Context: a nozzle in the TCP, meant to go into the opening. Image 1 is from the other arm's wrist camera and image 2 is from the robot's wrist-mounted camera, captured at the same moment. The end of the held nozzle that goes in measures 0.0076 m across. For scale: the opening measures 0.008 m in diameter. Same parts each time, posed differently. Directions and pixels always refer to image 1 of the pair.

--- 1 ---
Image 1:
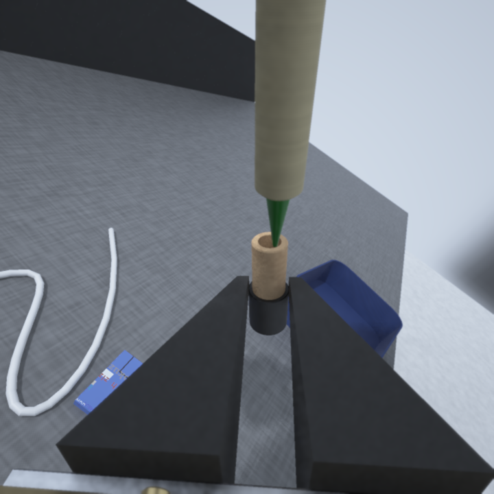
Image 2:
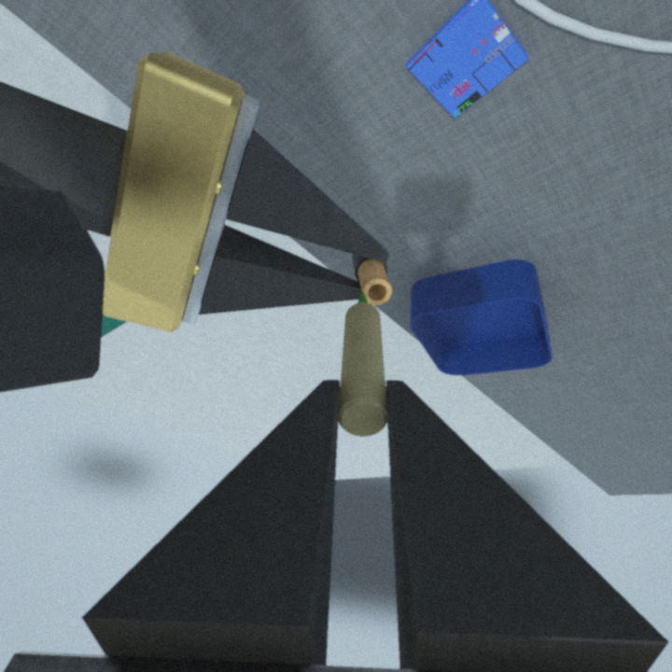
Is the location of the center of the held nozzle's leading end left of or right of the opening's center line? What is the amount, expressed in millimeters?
right, 2 mm

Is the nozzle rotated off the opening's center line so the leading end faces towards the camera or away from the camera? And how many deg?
away, 5.9°

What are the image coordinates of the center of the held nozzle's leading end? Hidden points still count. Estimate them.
(275, 245)

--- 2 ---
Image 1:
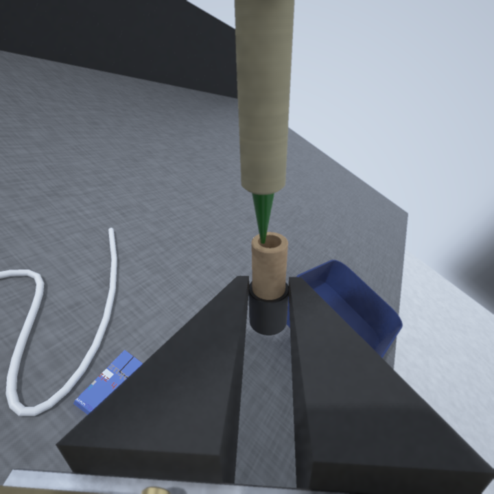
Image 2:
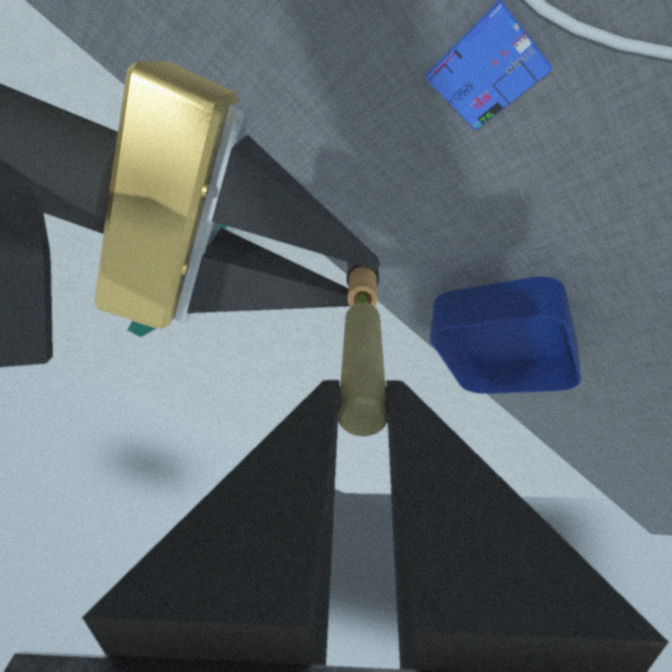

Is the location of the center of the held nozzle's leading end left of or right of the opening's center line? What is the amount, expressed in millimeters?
left, 2 mm

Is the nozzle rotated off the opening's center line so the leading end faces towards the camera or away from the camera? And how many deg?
0.0°

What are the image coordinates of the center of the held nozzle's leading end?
(262, 242)

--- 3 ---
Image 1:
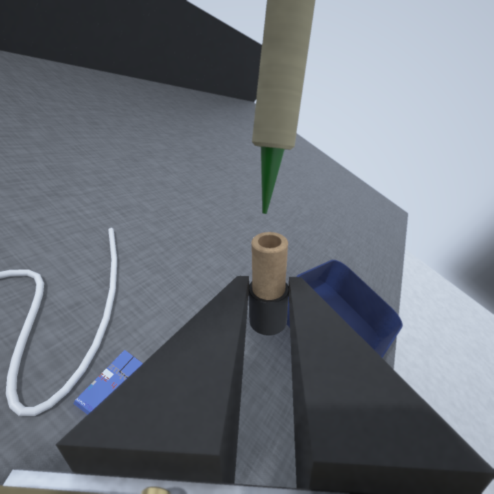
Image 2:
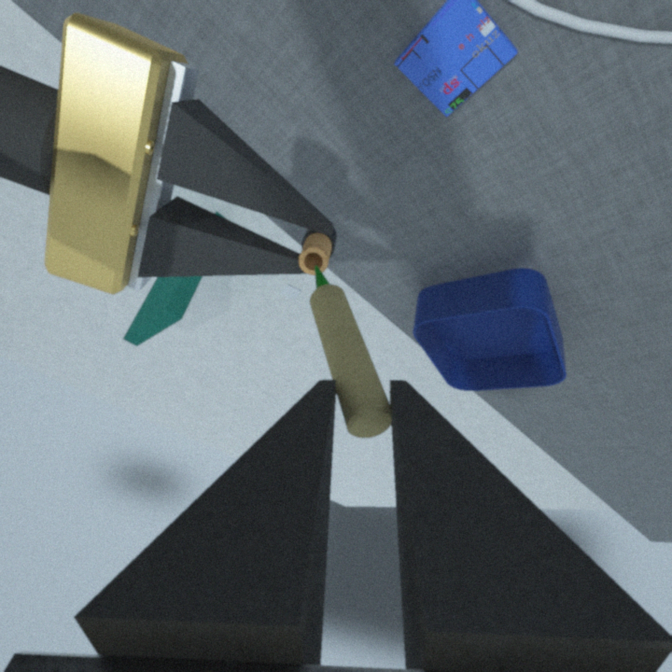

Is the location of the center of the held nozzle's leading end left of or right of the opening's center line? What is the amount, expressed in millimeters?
left, 2 mm

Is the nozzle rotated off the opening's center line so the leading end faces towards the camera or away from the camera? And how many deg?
towards, 19.9°

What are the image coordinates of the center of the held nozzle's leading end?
(264, 213)
